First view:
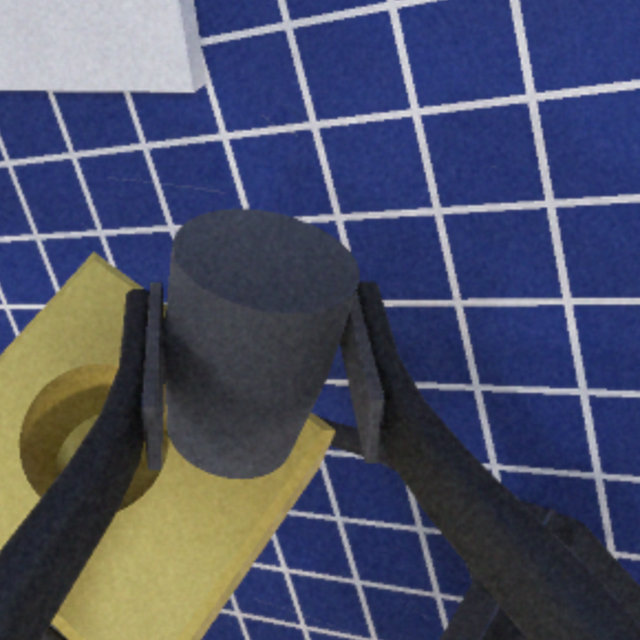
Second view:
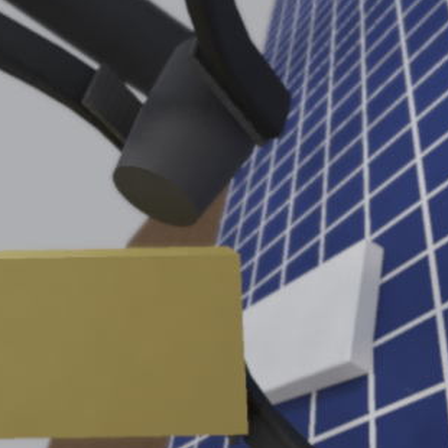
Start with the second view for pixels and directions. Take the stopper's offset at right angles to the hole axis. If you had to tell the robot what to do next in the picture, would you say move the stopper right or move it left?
I'd say move it left.
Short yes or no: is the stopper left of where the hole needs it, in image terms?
No
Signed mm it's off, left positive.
-15 mm
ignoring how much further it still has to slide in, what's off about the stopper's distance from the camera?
it's too close
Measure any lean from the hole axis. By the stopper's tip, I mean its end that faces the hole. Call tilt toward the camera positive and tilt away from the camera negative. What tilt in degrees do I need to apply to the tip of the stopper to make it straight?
-17°
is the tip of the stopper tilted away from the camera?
no
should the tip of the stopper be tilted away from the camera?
yes
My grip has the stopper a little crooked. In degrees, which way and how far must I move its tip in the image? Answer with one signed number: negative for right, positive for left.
-31°
